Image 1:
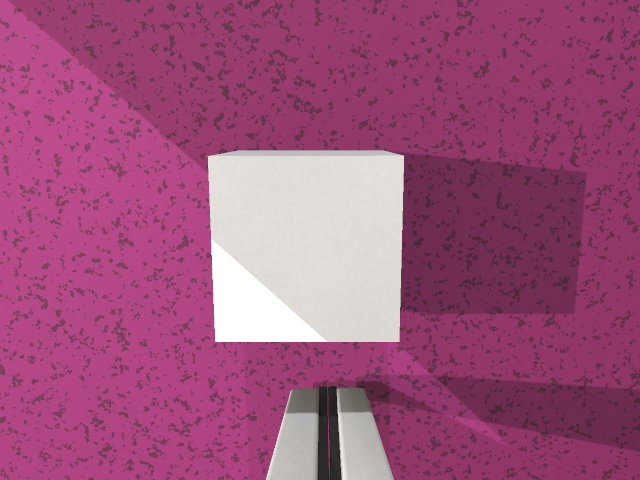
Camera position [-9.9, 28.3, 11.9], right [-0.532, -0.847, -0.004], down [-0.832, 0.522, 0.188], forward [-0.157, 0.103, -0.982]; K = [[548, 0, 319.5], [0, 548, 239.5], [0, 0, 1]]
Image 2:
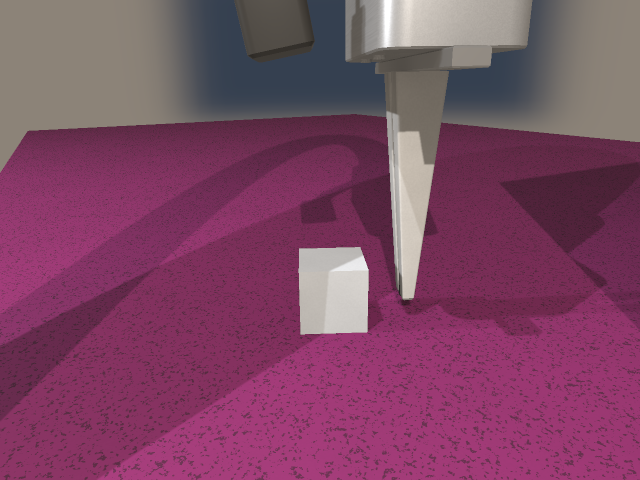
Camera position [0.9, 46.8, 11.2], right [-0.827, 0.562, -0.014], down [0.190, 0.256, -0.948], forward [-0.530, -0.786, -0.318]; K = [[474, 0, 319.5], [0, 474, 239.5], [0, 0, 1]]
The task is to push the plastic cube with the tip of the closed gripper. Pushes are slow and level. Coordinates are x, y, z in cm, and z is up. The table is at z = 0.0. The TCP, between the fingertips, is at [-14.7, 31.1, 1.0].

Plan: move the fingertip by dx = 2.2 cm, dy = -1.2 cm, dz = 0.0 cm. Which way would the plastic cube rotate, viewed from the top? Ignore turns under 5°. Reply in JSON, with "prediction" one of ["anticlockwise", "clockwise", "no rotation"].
{"prediction": "no rotation"}

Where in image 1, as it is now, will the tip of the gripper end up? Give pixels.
[318, 286]

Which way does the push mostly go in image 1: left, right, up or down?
up

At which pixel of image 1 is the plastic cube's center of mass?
[308, 234]
